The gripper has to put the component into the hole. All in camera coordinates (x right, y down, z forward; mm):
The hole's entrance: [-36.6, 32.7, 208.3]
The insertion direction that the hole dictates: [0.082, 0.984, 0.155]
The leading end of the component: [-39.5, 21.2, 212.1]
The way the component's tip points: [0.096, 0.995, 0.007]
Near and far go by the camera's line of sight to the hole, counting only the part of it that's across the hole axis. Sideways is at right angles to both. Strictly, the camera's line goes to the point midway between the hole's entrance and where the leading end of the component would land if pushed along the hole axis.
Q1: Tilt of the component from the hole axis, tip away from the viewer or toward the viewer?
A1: toward
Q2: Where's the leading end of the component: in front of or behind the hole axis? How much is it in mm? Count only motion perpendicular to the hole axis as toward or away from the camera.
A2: 5.9 mm behind
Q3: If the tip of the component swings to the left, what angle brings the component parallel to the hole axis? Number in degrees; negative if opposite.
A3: -1
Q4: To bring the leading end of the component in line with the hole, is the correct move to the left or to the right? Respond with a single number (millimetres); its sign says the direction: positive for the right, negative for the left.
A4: 0.9
